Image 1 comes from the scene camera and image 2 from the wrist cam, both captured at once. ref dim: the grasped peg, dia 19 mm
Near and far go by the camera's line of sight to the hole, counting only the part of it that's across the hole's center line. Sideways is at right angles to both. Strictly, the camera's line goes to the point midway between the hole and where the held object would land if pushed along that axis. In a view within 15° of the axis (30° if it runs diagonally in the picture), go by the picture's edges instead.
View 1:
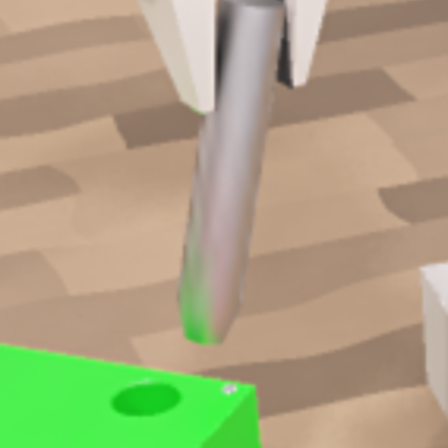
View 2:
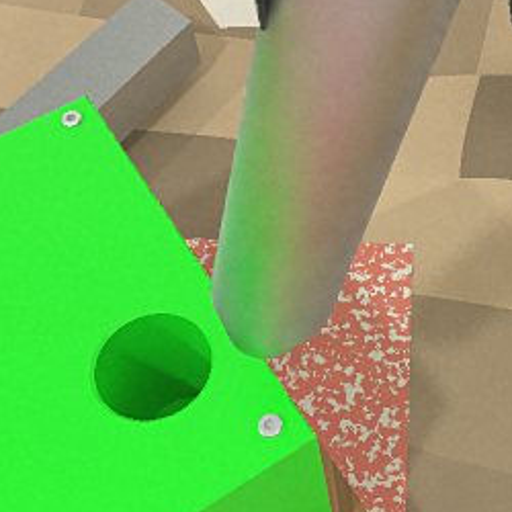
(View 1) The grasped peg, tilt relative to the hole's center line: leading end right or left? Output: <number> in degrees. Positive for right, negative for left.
-14

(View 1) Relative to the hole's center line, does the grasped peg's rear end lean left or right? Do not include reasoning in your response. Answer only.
right

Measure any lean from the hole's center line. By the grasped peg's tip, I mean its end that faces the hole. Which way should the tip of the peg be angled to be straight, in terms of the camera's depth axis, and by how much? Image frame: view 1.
Away from the camera, 5°

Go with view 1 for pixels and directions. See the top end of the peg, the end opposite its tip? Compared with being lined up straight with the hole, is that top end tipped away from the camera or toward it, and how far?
Away from the camera, 5 degrees.

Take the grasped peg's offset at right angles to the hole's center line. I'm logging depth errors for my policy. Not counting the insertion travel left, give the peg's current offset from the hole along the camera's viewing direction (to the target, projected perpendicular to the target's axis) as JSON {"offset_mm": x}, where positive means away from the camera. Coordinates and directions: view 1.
{"offset_mm": 9.0}

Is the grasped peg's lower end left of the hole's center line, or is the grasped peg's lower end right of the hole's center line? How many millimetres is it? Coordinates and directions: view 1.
18.7 mm right

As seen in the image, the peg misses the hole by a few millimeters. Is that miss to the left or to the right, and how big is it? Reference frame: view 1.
To the right, 18.7 mm

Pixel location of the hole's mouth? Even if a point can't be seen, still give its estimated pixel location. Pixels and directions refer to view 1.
x=146, y=398

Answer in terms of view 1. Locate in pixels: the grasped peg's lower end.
x=203, y=336

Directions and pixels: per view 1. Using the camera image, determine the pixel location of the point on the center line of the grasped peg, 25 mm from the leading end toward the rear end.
x=215, y=256

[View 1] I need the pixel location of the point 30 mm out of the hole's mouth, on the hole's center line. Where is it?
x=134, y=306

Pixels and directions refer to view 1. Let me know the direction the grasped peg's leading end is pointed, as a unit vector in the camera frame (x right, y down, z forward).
[-0.18, 0.90, 0.40]

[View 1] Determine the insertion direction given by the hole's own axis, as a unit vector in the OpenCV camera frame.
[0.03, 0.85, 0.52]

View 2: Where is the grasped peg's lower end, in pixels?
x=263, y=324

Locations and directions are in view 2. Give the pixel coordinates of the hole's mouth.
x=152, y=363

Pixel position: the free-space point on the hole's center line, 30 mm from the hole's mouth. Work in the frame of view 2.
x=109, y=272

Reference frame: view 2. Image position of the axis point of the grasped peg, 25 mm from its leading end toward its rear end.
x=286, y=244

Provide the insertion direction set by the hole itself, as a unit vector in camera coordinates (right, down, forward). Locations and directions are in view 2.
[0.02, 0.58, 0.81]

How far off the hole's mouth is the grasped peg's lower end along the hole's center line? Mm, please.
13.0 mm

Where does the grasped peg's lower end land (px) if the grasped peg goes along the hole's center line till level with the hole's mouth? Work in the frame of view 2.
x=272, y=360

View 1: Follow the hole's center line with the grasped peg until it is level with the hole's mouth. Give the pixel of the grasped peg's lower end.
x=208, y=375

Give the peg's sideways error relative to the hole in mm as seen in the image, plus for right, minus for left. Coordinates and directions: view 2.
+19.1 mm
